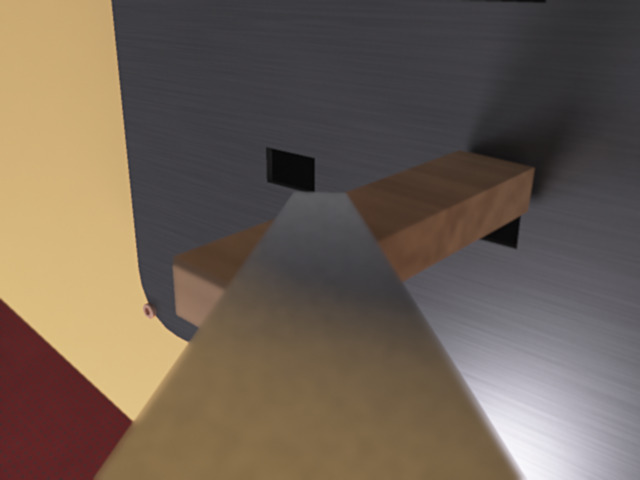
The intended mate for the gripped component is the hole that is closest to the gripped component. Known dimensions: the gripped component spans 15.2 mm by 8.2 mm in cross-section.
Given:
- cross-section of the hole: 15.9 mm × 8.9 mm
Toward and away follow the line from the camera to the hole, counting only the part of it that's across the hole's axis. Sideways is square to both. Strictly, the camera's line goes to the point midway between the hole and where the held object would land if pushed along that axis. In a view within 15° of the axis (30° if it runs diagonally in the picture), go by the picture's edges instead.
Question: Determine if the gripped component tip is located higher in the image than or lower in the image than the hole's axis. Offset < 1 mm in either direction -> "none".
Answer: higher
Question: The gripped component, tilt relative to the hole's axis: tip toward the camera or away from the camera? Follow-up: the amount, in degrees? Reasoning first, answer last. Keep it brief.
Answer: Tip at x=494, y=179
50 mm back along its center line: x=313, y=262
If it were straight, that would be at x=316, y=257
The difference has a component of 5.0 px away from the camera
At about 5.14 px/mm, that's 5.0 / 5.14 = 1.0 mm
Its back end leans asin(1.0 / 50) = 1° that way, so its tip points toward the camera
=> toward, 1 degree
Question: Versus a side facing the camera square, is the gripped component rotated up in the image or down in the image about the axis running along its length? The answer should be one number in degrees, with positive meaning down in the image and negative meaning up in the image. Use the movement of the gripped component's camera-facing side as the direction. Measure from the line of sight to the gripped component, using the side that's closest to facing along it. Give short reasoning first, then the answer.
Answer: Across its tip, its midline runs from x=492, y=196 to x=496, y=161
Square to the camera, that would run from x=502, y=195 to x=486, y=162
So it's rolled about 36° down in the image
=> 36
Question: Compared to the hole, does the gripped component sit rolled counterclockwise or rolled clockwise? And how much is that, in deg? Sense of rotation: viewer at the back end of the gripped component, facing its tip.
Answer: clockwise, 2 degrees
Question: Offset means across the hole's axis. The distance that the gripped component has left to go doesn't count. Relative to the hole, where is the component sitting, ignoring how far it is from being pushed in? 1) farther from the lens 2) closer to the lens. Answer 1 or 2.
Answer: 2
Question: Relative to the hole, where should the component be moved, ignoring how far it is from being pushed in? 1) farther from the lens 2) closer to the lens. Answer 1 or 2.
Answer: 1
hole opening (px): x=481, y=217
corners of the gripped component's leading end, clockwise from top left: x=463, y=153, x=532, y=169, x=526, y=205, x=460, y=187
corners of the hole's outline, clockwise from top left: x=447, y=187, x=522, y=204, x=517, y=249, x=444, y=229
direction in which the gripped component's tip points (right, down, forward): [0.67, -0.29, 0.69]
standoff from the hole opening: 1.2 mm
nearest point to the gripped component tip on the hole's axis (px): x=478, y=219
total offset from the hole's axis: 8.9 mm
